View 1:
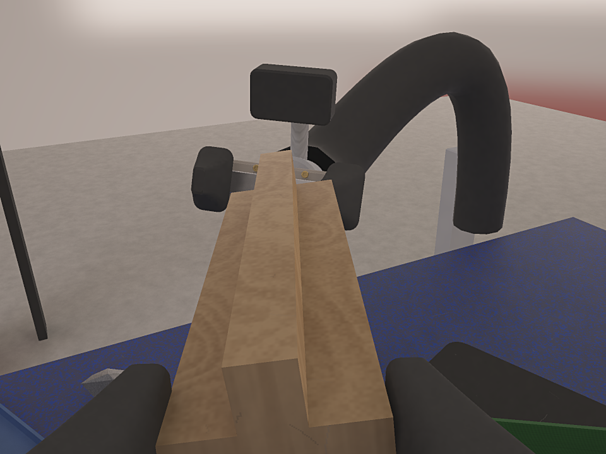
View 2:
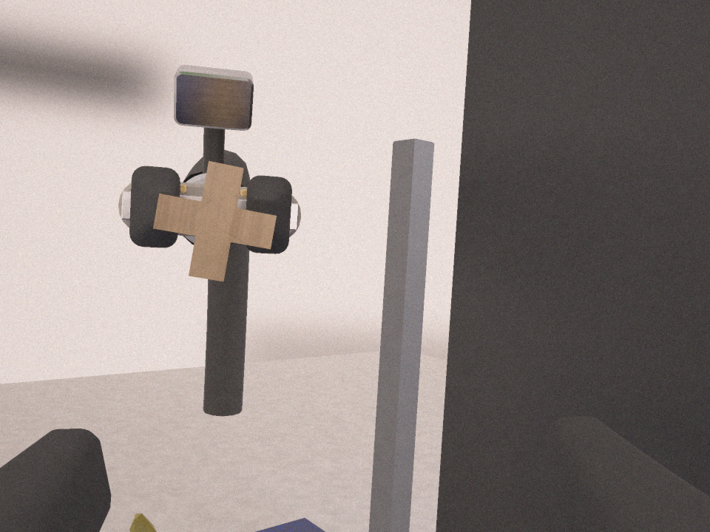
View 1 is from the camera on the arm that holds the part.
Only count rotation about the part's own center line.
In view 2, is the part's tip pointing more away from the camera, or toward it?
toward

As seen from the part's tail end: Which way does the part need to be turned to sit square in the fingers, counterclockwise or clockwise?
clockwise
